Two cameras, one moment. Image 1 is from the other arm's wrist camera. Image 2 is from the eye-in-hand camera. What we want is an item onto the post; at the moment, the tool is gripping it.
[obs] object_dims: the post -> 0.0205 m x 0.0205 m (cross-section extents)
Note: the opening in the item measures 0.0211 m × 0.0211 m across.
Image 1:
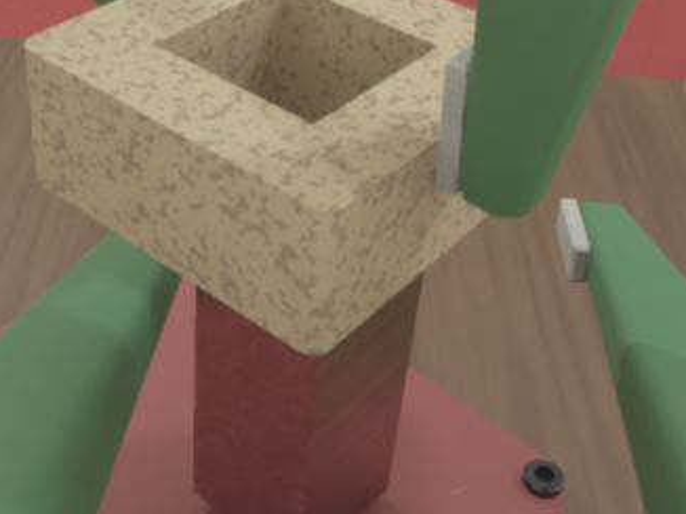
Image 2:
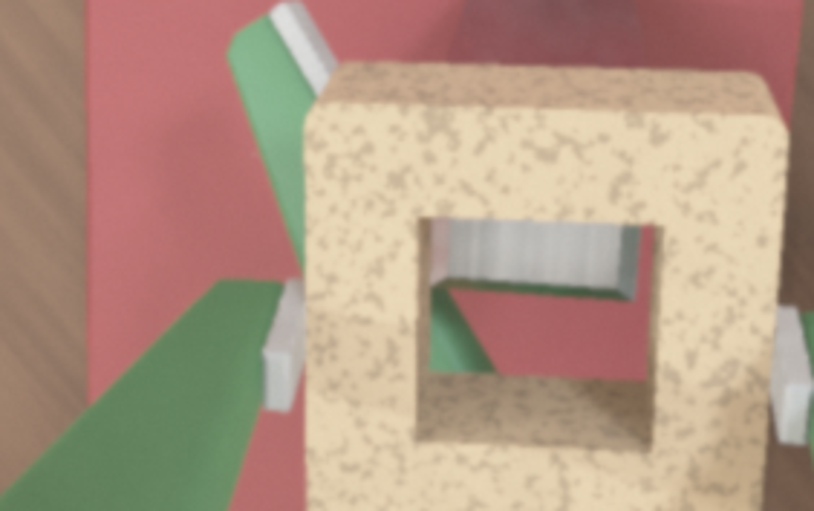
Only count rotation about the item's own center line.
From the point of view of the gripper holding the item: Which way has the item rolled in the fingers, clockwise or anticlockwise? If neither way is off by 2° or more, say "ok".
ok
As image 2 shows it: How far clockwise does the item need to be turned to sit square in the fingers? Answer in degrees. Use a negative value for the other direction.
1
